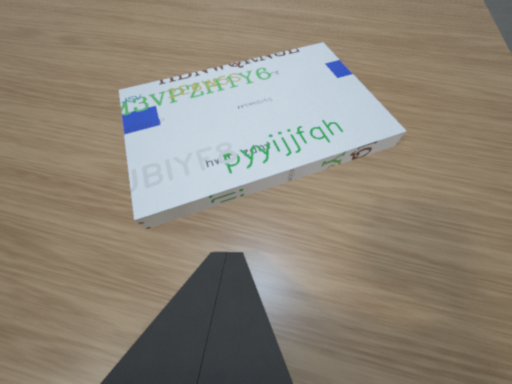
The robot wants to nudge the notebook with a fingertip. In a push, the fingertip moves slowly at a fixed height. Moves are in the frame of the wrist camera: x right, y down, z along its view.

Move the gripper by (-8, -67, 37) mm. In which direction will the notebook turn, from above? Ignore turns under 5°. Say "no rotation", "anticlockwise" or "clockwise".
clockwise
